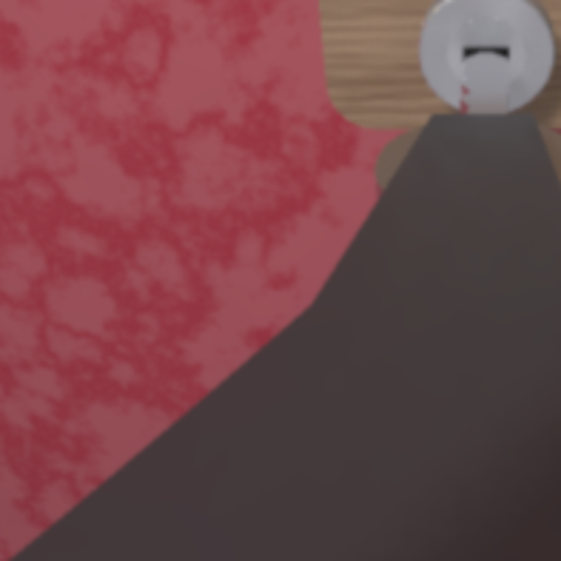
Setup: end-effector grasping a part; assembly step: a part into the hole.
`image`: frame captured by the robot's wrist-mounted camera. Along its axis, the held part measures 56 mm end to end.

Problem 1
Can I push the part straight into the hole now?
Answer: Yes. It's lined up and straight, so guide it straight in.
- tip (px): [485, 58]
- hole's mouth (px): [486, 54]
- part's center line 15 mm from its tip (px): [483, 91]
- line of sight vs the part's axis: 21°
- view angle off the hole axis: 21°
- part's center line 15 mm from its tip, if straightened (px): [483, 92]
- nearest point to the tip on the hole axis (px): [486, 58]
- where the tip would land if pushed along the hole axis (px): [486, 54]
